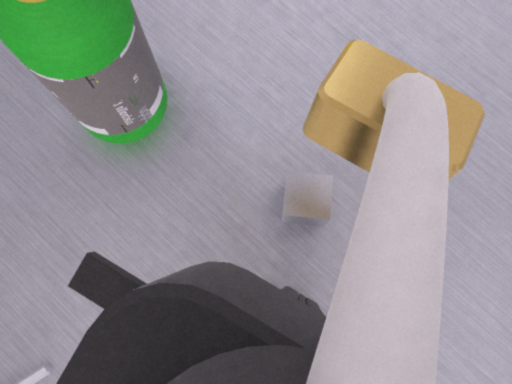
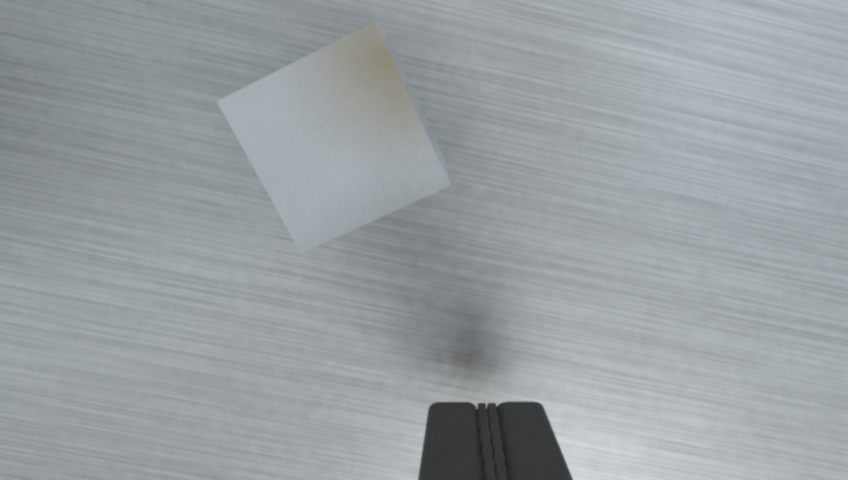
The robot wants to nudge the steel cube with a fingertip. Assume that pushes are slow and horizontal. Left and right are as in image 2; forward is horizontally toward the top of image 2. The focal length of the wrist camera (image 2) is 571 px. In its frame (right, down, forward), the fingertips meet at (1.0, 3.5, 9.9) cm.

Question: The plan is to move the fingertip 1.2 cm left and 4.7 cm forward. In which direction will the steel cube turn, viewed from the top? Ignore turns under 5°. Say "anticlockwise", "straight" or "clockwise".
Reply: anticlockwise
